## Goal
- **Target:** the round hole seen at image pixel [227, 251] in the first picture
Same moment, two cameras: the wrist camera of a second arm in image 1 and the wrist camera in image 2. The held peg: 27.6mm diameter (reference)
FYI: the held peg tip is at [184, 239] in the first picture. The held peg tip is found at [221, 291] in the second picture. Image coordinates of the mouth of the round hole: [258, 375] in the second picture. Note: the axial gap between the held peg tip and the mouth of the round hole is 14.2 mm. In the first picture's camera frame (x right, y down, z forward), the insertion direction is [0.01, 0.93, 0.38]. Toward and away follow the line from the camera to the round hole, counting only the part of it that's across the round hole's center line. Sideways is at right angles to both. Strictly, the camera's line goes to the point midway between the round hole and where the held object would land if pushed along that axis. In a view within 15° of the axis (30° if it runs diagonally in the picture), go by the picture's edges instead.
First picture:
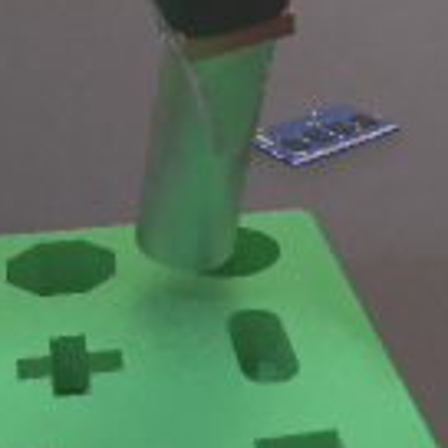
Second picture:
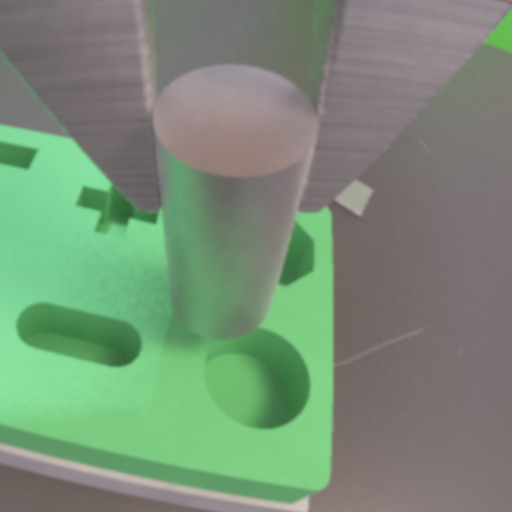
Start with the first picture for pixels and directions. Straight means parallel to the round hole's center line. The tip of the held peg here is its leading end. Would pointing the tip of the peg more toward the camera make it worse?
No
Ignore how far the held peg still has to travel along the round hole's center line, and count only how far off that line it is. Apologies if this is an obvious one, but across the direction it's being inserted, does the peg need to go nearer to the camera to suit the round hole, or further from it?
further
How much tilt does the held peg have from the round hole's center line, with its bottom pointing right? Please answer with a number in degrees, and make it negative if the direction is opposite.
-9.5
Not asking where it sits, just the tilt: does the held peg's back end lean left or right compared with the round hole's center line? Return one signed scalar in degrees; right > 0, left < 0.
9.5
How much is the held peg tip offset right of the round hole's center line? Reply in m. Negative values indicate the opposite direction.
-0.0121
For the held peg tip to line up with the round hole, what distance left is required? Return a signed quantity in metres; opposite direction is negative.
-0.0121
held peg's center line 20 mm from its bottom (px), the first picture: [194, 180]
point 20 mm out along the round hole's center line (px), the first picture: [225, 190]
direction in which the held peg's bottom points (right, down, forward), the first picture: [-0.16, 0.84, 0.52]
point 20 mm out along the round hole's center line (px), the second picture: [284, 342]
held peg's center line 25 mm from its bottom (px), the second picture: [225, 240]
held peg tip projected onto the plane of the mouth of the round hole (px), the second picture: [209, 318]
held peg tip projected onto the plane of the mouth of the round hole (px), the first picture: [186, 283]
